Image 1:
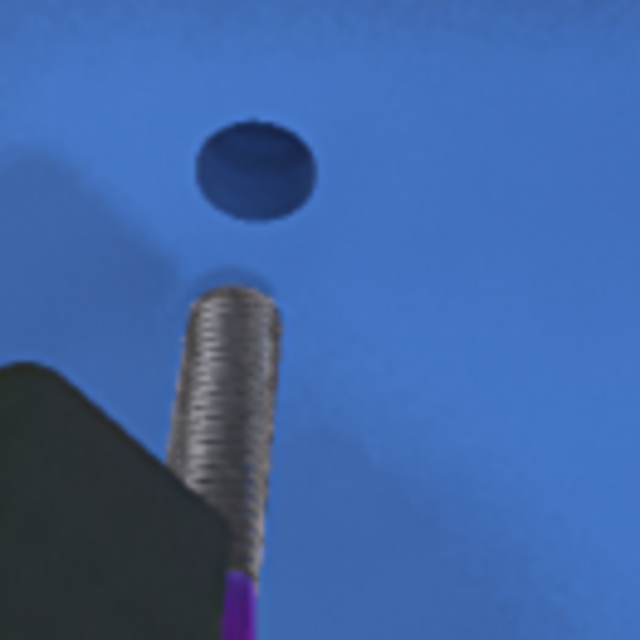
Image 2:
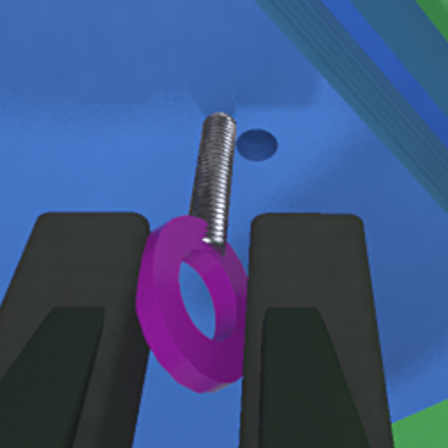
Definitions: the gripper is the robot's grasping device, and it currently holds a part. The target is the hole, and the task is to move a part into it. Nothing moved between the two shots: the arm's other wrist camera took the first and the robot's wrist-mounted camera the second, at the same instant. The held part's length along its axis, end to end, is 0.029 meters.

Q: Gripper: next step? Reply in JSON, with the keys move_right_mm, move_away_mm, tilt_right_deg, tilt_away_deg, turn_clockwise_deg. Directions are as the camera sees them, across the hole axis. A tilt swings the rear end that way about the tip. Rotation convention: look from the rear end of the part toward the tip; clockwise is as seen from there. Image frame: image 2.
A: {"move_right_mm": 4.5, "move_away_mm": 4.2, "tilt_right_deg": 0, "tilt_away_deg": 0, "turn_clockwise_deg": 0}
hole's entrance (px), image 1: (256, 172)
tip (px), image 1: (235, 319)
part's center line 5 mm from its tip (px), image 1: (225, 404)
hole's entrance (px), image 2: (256, 145)
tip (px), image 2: (219, 125)
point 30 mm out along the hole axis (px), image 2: (244, 406)
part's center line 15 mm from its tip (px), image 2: (206, 230)
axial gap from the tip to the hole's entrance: 1.8 mm
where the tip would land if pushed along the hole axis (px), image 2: (221, 115)
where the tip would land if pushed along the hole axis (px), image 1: (239, 290)
